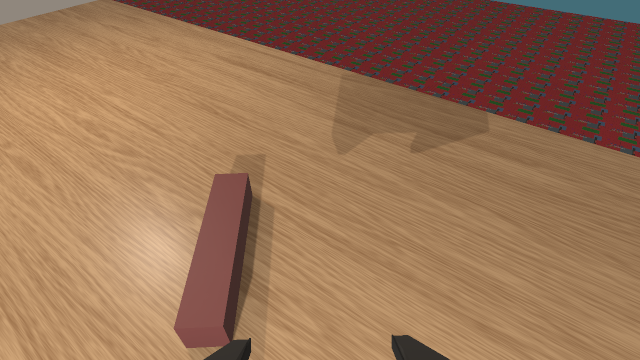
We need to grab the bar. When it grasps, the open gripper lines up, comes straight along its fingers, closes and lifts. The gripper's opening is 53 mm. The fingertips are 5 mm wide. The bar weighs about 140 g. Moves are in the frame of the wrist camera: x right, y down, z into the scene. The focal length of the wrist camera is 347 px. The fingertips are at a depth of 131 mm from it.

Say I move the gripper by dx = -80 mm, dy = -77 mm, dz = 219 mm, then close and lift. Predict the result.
The fingers miss it, and close on air.
